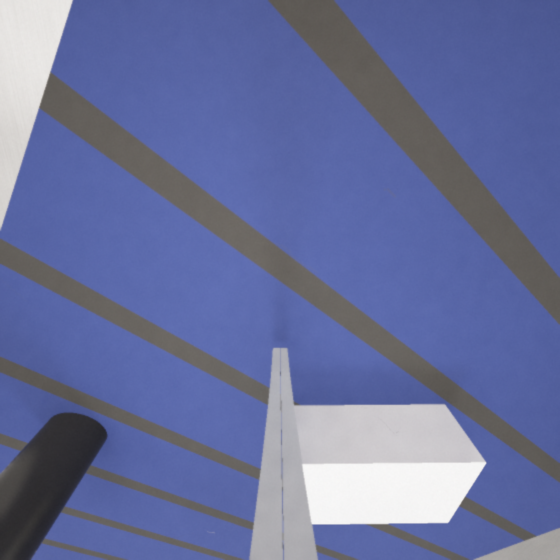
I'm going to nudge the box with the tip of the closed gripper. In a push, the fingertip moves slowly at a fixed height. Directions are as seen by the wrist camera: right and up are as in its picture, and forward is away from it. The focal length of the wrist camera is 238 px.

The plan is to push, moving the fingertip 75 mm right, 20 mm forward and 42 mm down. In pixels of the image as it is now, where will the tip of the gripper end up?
[427, 425]

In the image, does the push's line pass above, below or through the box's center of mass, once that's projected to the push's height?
Above it

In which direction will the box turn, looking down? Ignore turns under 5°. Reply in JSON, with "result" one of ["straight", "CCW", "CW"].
{"result": "CW"}

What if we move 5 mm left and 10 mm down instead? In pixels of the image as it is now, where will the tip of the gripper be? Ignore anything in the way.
[267, 379]

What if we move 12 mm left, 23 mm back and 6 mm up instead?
[244, 359]
